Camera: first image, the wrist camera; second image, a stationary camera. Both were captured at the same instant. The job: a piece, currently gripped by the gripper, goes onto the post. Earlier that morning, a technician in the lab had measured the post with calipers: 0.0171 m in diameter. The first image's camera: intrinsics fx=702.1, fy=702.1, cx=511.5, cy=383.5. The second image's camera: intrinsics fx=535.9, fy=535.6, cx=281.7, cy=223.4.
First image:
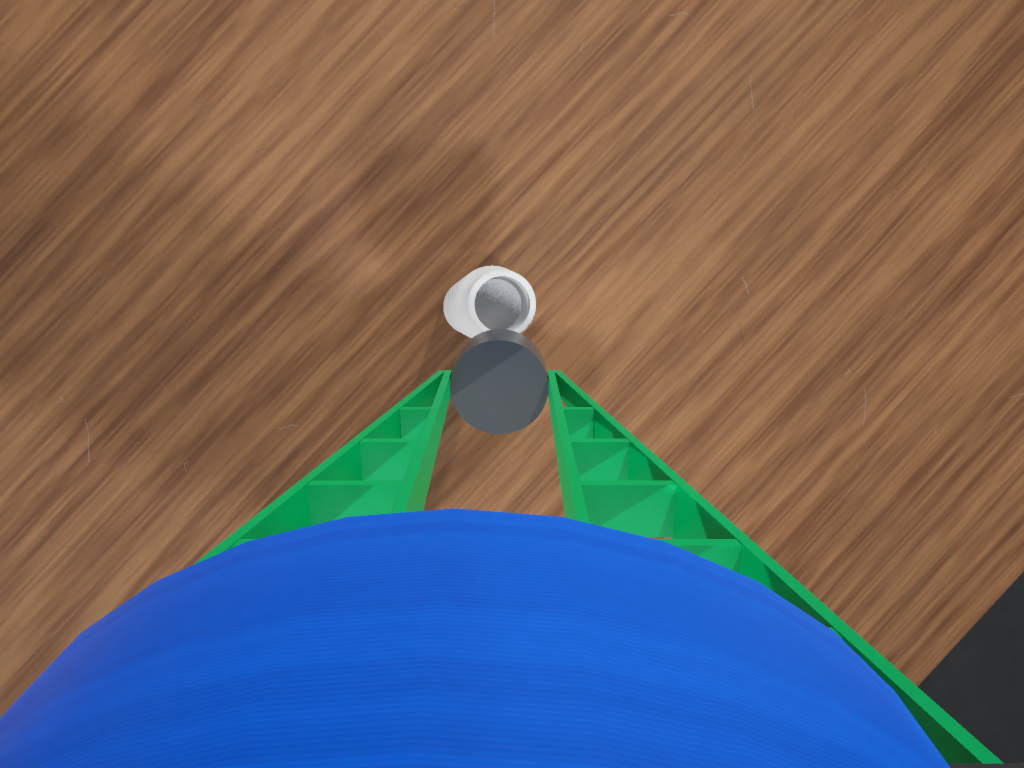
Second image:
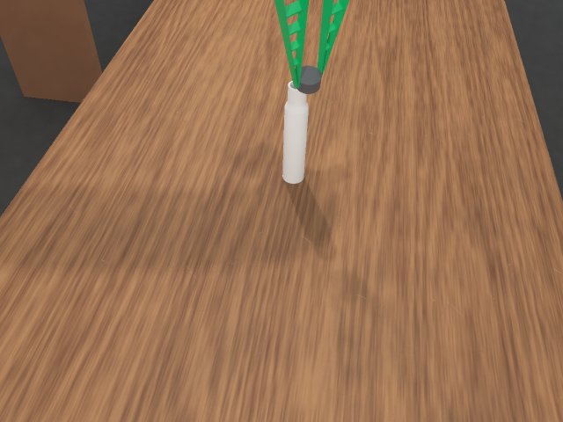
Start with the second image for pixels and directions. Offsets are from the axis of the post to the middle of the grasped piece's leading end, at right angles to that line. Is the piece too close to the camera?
Yes.
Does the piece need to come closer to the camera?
No.
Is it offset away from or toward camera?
Toward
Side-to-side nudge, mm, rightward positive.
-8.8 mm
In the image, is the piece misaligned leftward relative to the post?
No
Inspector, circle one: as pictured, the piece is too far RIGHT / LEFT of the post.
Right
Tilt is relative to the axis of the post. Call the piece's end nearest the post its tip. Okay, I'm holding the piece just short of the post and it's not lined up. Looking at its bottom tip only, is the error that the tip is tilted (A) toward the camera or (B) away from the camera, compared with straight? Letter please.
B
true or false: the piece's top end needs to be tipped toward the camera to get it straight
false
